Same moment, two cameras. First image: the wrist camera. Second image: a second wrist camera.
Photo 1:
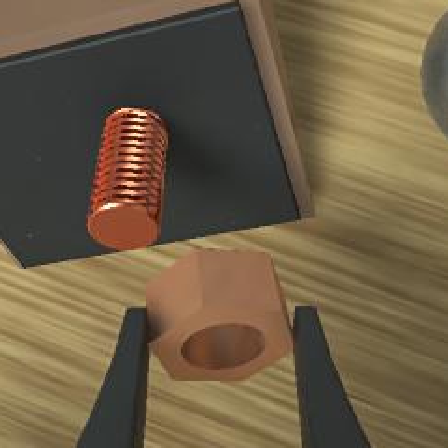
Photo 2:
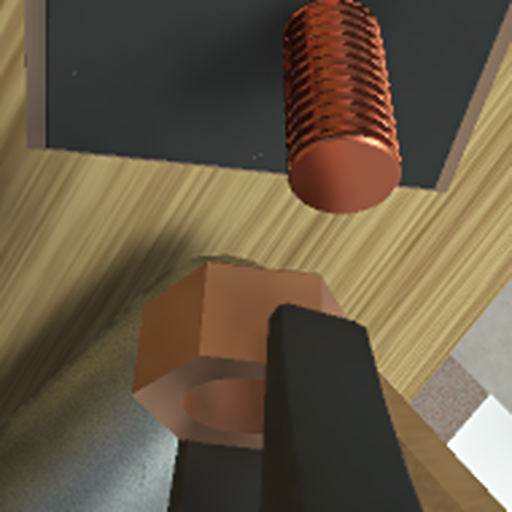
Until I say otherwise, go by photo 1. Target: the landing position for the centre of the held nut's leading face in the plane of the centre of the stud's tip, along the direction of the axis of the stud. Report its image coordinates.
(215, 244)
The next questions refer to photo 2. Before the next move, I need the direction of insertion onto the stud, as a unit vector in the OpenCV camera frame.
[0.01, -0.69, 0.73]
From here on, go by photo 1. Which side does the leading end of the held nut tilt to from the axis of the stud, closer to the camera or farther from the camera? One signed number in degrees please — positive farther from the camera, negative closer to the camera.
0.7
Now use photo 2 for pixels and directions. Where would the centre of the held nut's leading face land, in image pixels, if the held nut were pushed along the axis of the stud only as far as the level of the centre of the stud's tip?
(250, 252)
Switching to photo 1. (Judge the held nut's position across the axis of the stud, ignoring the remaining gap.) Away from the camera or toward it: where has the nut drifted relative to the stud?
Away from it
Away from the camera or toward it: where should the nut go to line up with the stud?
Toward it
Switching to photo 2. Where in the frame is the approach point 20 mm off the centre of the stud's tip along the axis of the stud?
(364, 385)
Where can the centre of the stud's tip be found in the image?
(344, 178)
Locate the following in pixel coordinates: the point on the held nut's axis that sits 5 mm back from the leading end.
(247, 367)
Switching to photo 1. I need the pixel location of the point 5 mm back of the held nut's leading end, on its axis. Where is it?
(220, 321)
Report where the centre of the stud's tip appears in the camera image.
(123, 229)
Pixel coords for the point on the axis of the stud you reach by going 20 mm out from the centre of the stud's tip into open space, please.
(105, 369)
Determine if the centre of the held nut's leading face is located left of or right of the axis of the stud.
Right
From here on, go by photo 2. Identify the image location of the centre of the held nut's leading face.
(250, 314)
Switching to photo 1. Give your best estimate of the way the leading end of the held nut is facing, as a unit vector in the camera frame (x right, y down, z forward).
[-0.11, -0.68, 0.72]
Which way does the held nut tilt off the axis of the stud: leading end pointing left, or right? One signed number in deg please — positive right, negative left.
-6.6
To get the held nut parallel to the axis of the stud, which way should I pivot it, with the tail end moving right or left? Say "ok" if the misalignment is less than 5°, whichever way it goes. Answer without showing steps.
Left
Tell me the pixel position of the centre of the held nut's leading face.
(215, 287)
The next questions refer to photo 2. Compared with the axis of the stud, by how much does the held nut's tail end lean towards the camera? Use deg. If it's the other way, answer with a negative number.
-5.9
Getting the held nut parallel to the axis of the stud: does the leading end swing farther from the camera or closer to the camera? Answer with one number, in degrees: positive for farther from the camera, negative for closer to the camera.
5.9
